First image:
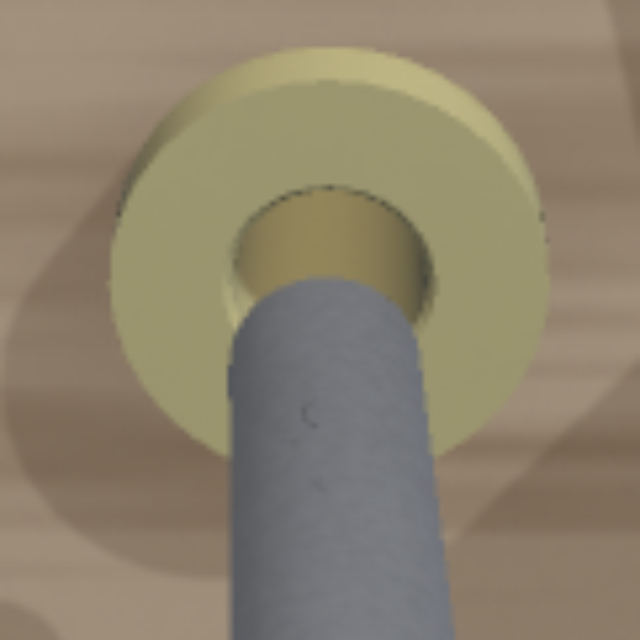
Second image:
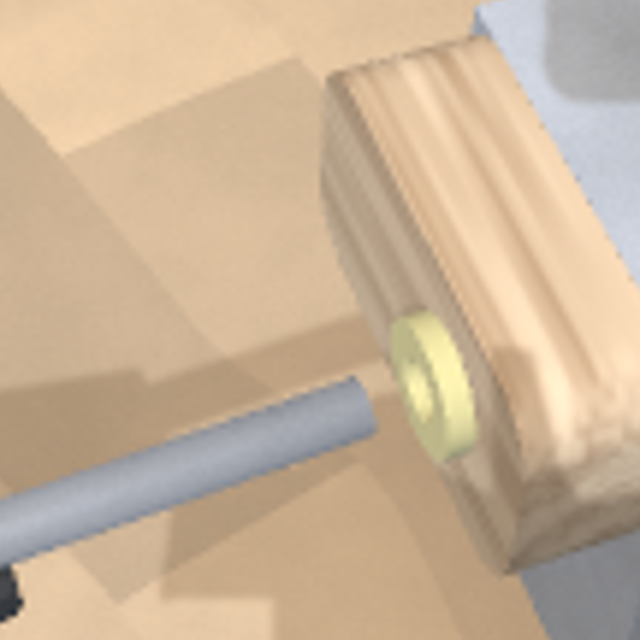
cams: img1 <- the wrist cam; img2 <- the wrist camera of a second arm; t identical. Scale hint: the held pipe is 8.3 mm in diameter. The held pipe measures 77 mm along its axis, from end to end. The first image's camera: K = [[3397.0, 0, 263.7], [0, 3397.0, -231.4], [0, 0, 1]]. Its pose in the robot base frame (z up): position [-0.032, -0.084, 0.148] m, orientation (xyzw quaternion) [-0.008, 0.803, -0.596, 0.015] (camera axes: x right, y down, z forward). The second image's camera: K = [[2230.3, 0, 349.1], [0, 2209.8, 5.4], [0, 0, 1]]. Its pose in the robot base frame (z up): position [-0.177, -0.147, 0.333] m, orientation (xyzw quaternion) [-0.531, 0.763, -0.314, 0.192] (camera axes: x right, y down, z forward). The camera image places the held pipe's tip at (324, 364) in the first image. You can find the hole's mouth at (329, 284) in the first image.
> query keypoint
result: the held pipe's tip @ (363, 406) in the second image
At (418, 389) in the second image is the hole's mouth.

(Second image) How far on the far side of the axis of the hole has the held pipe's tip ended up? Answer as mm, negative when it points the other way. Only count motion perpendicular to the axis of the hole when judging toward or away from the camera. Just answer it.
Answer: 0

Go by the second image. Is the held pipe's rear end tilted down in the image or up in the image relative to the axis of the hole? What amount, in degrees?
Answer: 2° down

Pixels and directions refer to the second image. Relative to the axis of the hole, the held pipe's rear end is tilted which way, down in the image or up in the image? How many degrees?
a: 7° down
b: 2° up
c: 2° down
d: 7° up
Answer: c

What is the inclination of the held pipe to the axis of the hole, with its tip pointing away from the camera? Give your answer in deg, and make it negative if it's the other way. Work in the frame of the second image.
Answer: +1

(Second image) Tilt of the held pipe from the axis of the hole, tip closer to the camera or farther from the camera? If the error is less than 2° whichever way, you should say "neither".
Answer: neither
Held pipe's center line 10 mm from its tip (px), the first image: (331, 478)
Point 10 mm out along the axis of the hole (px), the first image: (325, 386)
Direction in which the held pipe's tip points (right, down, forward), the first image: [-0.01, -0.29, 0.96]
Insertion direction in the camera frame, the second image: [0.93, -0.24, 0.28]
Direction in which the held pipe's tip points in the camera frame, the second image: [0.91, -0.27, 0.30]
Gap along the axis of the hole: 8 mm
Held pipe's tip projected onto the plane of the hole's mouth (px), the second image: (418, 389)
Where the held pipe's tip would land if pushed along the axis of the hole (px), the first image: (327, 284)
